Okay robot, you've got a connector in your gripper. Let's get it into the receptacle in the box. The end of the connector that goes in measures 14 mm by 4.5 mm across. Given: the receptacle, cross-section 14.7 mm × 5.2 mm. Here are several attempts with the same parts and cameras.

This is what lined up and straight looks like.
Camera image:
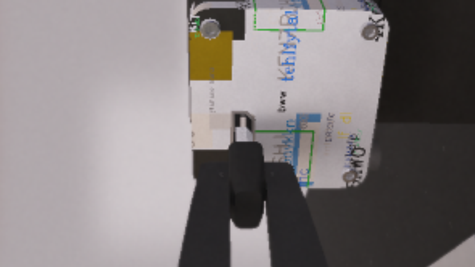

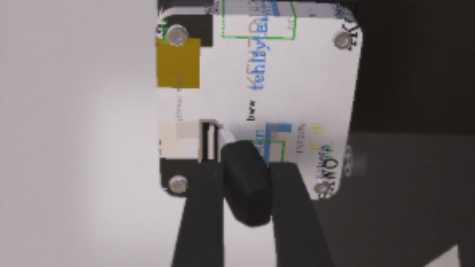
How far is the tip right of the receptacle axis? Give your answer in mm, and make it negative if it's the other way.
4.2

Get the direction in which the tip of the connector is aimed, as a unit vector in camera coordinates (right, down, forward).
[-0.29, -0.51, 0.81]

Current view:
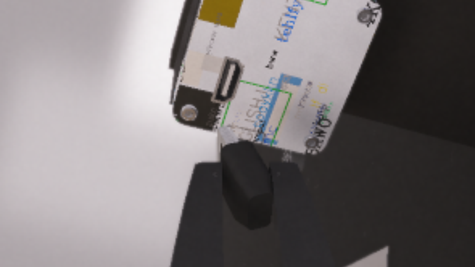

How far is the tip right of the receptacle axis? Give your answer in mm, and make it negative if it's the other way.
-1.9

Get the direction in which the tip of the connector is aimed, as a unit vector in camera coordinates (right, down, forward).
[-0.32, -0.59, 0.75]

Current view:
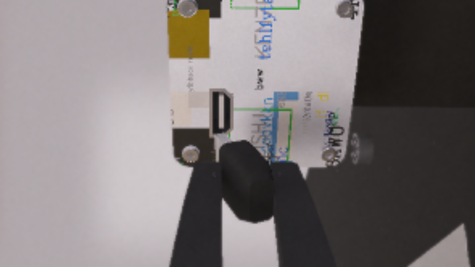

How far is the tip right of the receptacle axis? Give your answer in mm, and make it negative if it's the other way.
0.2

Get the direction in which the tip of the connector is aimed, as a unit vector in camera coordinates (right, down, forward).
[-0.34, -0.38, 0.86]

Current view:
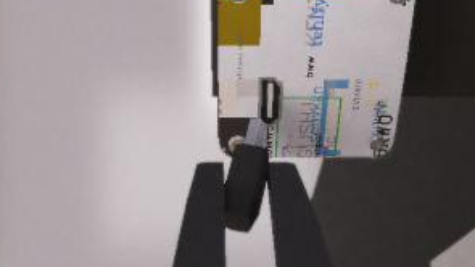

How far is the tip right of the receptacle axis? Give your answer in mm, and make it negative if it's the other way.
-4.3

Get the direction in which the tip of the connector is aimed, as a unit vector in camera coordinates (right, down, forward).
[0.23, -0.82, 0.52]

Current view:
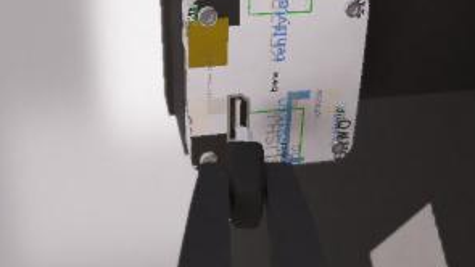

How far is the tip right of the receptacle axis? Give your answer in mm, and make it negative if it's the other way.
-1.9

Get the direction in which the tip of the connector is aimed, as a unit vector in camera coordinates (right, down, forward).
[0.00, -0.55, 0.84]

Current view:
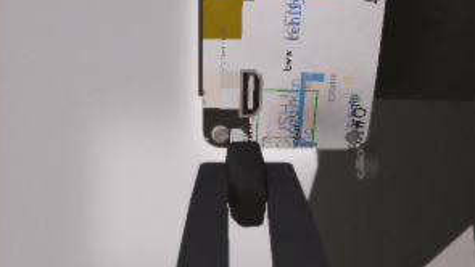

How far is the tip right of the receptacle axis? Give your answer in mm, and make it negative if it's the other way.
-5.1

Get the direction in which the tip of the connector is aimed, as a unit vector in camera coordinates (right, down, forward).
[-0.09, -0.49, 0.86]

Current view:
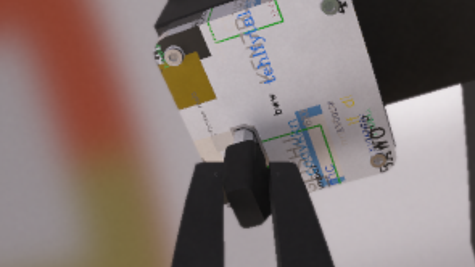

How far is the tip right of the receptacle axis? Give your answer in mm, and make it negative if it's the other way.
0.0

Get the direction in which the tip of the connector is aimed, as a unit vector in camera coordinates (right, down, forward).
[0.10, -0.51, 0.85]
